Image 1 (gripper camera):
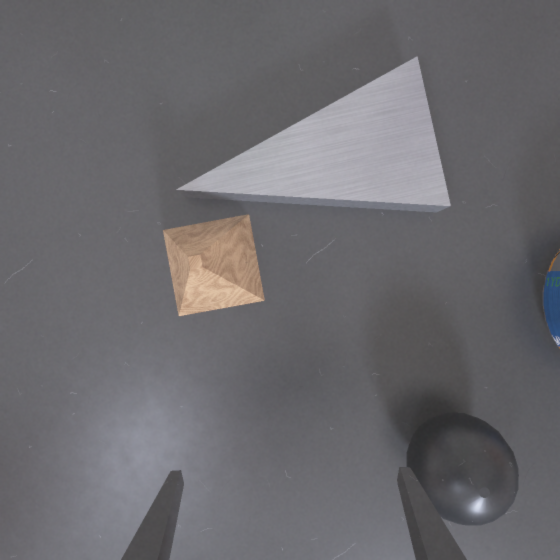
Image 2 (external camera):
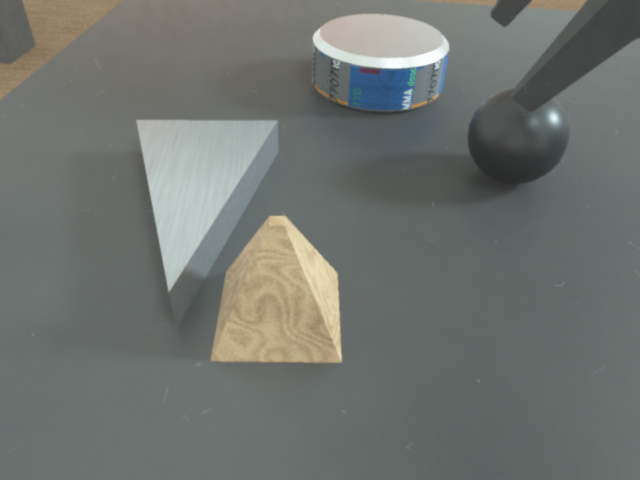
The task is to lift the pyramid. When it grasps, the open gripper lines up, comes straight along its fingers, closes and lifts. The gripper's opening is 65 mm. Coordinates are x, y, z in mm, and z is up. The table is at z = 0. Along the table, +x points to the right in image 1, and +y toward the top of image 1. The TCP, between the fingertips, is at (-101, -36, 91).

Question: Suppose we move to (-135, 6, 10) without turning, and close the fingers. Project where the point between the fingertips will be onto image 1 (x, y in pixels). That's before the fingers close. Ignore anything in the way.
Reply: (219, 312)

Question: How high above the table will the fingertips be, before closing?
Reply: 10 mm

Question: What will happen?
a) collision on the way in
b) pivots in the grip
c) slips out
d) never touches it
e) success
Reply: d
